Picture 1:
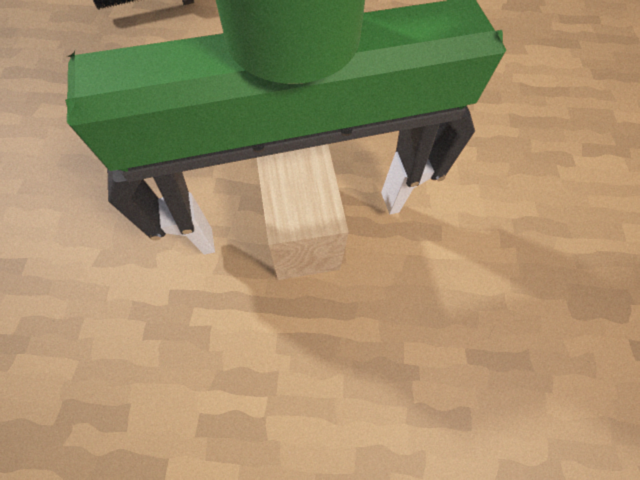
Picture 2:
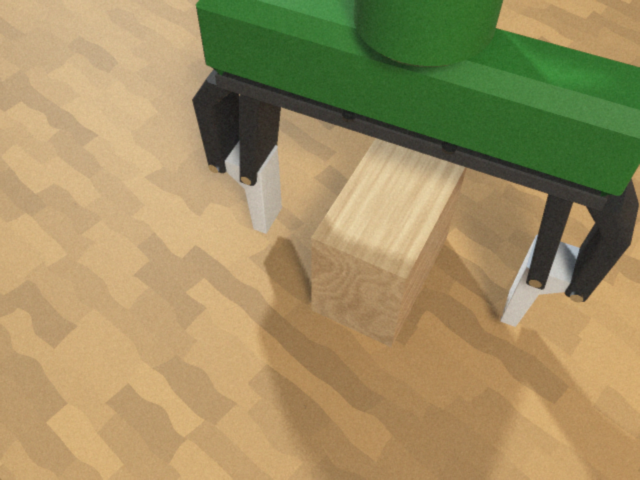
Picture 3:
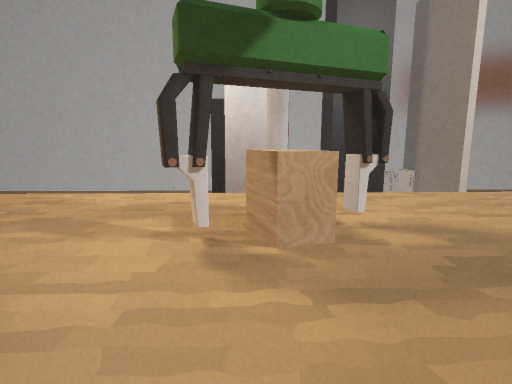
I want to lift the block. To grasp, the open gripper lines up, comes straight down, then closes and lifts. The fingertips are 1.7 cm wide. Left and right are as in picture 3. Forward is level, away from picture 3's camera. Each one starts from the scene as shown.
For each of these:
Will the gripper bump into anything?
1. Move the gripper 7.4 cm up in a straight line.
No
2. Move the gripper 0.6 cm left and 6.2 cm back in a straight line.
No
